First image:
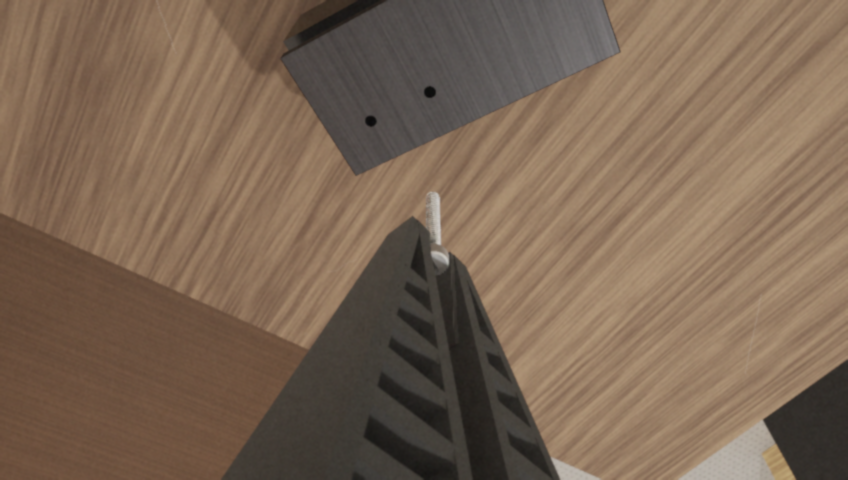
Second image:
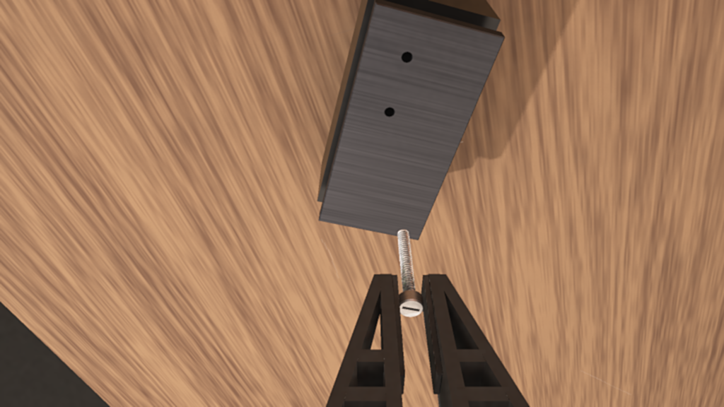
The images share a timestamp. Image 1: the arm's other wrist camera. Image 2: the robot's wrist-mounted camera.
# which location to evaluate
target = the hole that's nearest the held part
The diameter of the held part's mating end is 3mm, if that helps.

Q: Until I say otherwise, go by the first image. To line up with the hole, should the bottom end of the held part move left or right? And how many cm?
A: 0.0 cm
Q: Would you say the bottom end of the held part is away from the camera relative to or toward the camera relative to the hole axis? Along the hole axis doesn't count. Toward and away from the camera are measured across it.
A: Toward
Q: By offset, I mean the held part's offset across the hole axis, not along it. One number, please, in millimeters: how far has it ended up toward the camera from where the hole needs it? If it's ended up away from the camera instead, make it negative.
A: +1 mm
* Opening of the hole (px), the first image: (429, 92)
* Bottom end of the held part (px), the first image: (432, 197)
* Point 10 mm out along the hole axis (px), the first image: (430, 104)
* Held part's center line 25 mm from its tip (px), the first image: (433, 263)
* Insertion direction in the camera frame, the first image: [0.00, -0.56, 0.83]
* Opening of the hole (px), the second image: (389, 112)
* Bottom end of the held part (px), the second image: (403, 233)
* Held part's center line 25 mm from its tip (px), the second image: (410, 307)
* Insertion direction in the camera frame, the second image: [0.00, -0.60, 0.80]
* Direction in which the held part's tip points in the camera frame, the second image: [0.00, -0.60, 0.80]
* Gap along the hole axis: 6.7 cm
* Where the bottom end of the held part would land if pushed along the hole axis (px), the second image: (391, 114)
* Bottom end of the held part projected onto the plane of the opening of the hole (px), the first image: (431, 88)
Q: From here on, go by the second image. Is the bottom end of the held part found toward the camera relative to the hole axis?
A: No
